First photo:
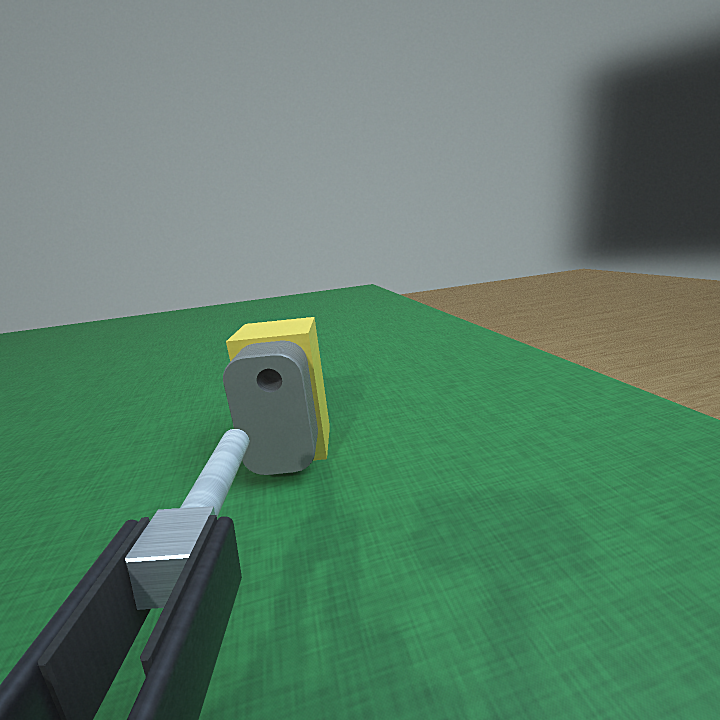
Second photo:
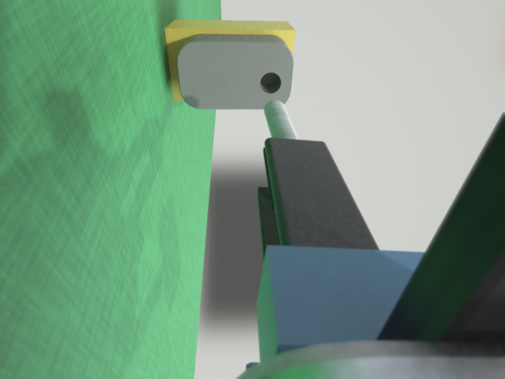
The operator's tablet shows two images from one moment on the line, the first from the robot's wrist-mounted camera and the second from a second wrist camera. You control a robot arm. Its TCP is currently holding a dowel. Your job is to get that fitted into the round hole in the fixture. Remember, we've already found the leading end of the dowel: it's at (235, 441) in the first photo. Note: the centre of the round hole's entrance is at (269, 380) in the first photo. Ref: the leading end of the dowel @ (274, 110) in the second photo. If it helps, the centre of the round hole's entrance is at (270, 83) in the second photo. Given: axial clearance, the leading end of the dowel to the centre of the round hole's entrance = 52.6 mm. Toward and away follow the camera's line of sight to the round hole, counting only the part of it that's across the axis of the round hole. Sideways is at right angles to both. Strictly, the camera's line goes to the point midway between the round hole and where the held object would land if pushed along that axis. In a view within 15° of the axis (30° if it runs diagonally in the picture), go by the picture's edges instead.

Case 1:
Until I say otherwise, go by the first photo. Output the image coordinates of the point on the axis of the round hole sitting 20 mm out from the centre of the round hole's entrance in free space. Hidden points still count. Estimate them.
(260, 397)

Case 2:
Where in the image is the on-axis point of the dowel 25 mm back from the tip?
(216, 479)

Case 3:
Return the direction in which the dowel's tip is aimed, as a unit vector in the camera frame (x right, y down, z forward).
[-0.08, -0.26, 0.96]

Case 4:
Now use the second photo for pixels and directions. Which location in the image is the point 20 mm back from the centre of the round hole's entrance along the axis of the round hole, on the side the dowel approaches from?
(273, 93)

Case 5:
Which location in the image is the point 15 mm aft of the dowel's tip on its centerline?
(279, 124)

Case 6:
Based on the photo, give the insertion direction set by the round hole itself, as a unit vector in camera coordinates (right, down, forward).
[-0.04, -0.57, 0.82]

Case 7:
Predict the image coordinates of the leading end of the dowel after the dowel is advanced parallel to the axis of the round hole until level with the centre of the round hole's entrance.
(266, 78)

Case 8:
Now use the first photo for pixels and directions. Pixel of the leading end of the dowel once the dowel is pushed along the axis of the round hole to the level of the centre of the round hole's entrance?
(264, 386)

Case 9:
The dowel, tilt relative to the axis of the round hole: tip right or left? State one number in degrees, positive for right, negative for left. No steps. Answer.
-0.4

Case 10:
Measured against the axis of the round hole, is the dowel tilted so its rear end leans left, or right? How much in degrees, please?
Right, 0.4 deg

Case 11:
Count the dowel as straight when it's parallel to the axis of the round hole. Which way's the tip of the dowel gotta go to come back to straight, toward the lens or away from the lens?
Toward

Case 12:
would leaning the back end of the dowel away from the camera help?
yes

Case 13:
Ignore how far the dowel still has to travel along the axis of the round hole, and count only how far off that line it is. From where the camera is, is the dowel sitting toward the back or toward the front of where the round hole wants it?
back

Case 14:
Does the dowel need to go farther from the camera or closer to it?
Closer to the camera, by 3.9 mm.

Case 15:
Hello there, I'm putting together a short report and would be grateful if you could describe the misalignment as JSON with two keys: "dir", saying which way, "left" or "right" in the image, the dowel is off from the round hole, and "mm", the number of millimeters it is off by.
{"dir": "left", "mm": 0.8}

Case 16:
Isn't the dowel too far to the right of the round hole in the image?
No
